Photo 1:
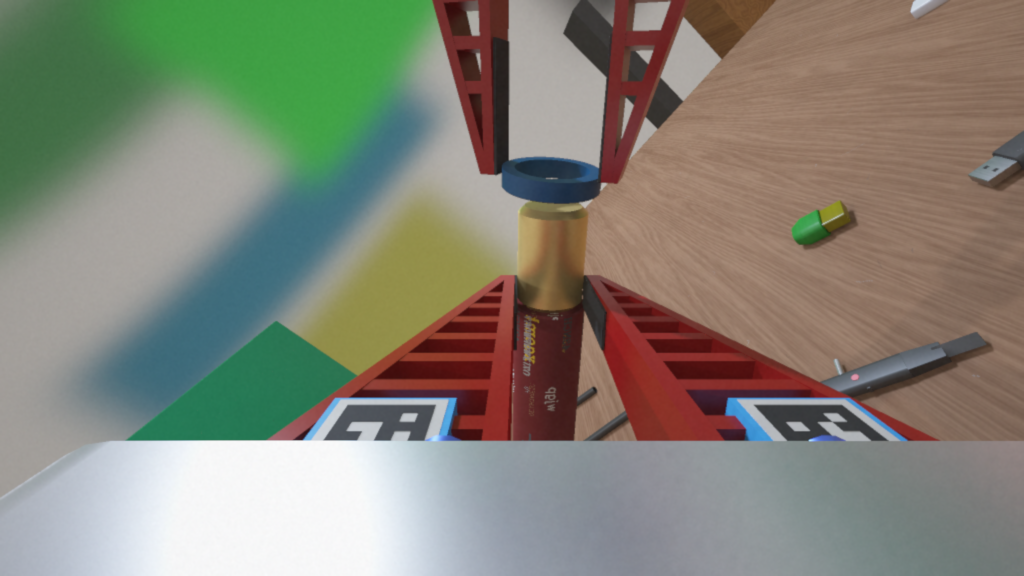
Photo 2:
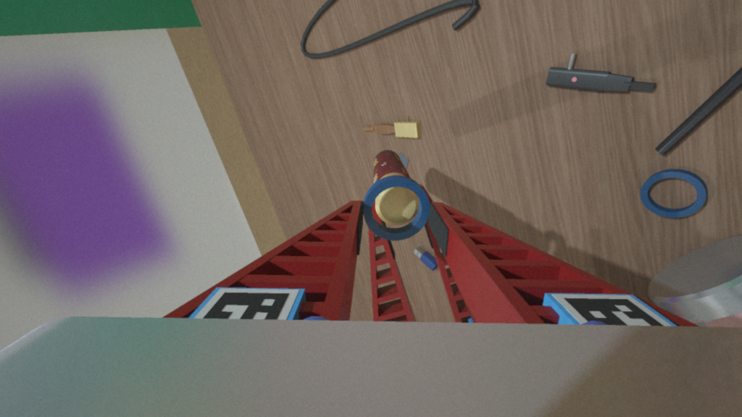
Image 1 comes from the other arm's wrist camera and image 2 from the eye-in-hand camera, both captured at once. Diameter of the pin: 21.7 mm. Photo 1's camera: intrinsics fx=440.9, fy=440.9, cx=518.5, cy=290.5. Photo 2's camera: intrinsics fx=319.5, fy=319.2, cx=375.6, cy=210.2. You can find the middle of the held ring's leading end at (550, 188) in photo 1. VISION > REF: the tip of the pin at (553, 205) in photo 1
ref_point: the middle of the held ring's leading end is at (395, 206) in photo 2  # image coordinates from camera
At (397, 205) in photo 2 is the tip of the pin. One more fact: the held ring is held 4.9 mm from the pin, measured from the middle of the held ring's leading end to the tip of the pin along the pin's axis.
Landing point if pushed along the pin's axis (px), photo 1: (549, 203)
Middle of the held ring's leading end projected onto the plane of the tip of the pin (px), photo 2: (394, 203)
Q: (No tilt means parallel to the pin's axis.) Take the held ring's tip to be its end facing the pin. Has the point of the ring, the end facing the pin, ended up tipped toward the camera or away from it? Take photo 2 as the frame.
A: Toward the camera
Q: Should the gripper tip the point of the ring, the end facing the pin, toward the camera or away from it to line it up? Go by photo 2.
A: Away from it
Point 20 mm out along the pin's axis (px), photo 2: (400, 218)
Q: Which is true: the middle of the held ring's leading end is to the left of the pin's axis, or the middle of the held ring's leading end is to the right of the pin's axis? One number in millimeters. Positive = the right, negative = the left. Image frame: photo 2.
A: -1
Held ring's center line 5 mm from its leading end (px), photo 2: (396, 210)
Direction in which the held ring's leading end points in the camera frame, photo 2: [-0.07, -0.37, 0.93]
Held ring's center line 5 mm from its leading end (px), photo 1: (552, 171)
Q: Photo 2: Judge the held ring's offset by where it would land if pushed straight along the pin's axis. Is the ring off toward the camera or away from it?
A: toward
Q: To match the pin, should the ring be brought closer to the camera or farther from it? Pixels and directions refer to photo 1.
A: Closer
